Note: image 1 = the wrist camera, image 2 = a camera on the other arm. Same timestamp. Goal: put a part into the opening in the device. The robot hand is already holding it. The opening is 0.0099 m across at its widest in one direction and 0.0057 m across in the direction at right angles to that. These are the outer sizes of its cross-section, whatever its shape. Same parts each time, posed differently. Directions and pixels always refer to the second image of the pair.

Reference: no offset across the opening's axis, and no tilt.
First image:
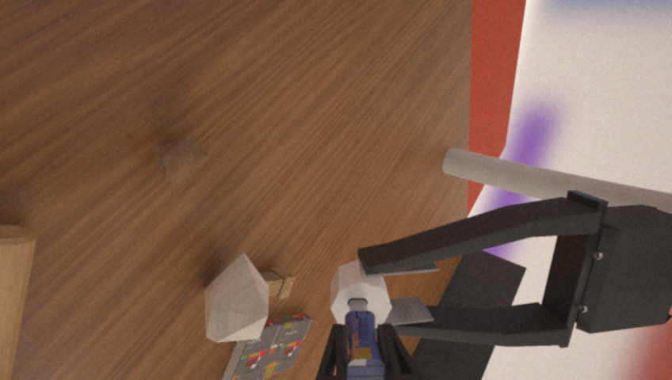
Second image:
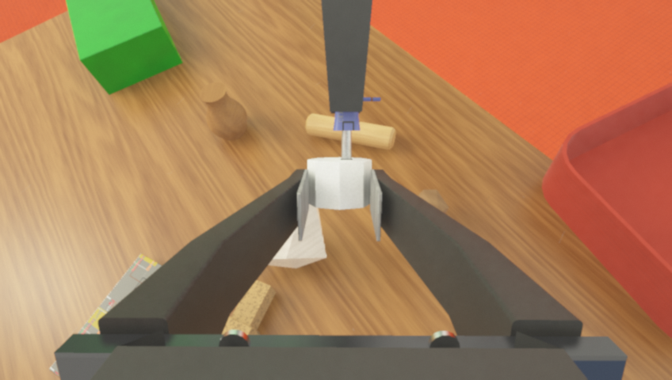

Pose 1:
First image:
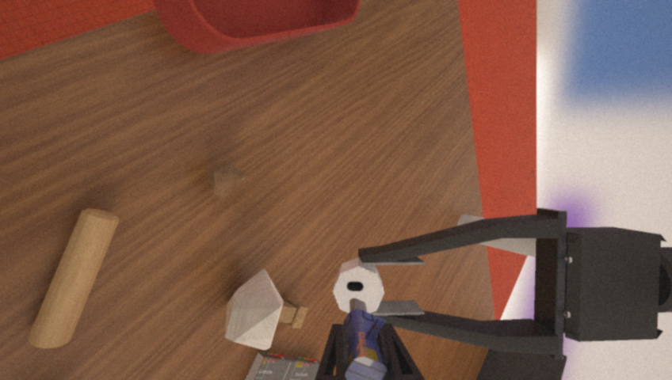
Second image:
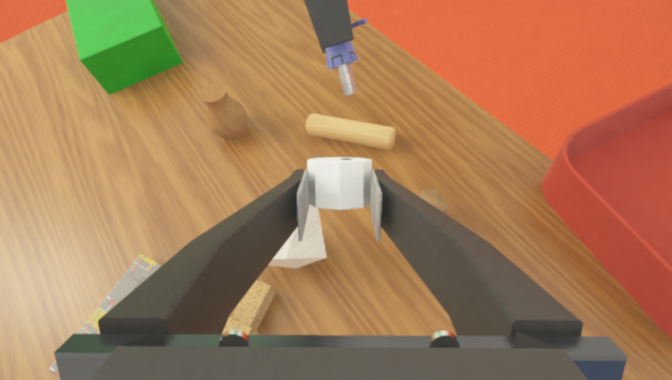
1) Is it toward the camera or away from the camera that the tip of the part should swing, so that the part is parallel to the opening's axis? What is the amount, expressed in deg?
Toward, 5°
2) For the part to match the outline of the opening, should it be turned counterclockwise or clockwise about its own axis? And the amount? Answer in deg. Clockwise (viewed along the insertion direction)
Counterclockwise, 27°
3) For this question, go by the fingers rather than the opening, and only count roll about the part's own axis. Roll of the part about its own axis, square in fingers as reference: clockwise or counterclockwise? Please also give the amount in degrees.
Clockwise, 27°
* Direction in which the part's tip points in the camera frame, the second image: [0.27, 0.94, 0.22]

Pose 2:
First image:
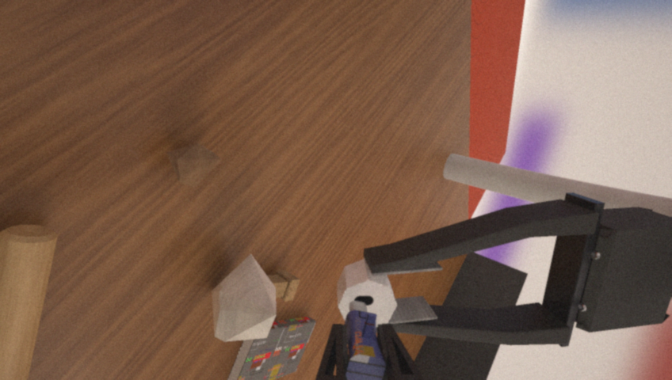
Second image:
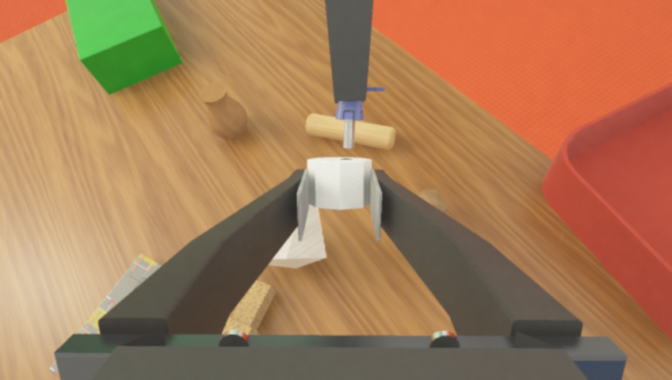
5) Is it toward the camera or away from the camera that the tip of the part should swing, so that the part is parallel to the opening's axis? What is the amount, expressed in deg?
0°
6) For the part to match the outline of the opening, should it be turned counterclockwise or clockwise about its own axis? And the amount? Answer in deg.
Counterclockwise, 12°
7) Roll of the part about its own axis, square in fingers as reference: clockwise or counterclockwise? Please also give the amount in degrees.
Clockwise, 12°
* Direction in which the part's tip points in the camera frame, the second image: [-0.04, 0.99, 0.15]
